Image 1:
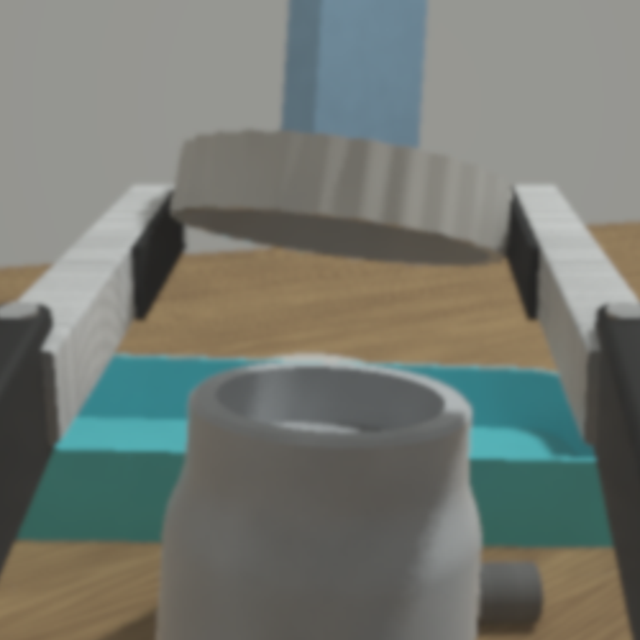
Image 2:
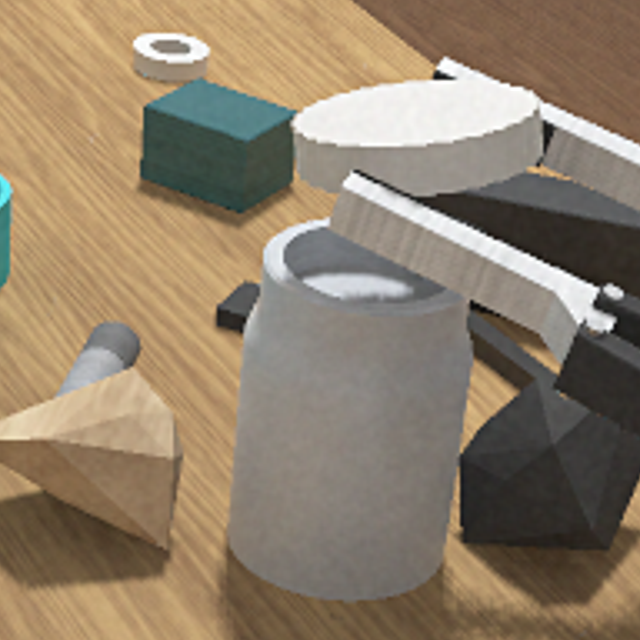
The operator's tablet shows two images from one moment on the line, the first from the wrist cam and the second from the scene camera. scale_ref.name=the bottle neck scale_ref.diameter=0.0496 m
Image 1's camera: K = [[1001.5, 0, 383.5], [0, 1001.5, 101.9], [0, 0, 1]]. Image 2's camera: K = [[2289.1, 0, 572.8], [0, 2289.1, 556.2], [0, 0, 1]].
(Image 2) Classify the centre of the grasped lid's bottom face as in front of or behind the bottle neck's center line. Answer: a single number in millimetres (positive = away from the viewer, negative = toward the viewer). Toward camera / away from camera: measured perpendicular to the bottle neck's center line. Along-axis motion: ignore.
-3
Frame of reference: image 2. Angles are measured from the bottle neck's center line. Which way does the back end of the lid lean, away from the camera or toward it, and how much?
Away from the camera, 7.6 degrees.
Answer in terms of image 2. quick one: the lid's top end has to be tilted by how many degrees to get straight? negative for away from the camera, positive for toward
+7.6°
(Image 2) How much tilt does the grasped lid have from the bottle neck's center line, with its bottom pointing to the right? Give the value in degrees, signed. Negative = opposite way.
12.6
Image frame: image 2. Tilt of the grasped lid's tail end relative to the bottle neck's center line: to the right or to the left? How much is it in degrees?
Left, 12.6 degrees
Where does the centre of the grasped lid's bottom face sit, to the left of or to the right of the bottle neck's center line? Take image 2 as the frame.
Right
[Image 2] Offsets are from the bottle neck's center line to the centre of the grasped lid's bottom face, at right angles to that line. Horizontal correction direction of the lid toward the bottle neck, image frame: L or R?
L
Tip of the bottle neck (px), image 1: (331, 395)
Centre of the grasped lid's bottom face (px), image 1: (338, 239)
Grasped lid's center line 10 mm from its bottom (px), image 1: (346, 181)
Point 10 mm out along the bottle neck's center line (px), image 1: (334, 339)
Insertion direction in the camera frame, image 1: [-0.06, 1.00, -0.02]
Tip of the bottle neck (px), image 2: (368, 262)
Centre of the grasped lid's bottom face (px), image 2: (421, 160)
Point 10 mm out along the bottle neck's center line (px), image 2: (373, 224)
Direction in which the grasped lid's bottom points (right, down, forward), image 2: [0.07, 0.90, 0.44]
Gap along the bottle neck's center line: 29 mm
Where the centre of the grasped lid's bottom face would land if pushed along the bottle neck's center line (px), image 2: (406, 273)
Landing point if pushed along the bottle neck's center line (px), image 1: (327, 411)
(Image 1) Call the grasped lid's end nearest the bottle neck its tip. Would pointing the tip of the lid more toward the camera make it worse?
Yes
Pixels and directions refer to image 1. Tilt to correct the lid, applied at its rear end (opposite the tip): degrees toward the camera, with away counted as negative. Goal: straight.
14.0°
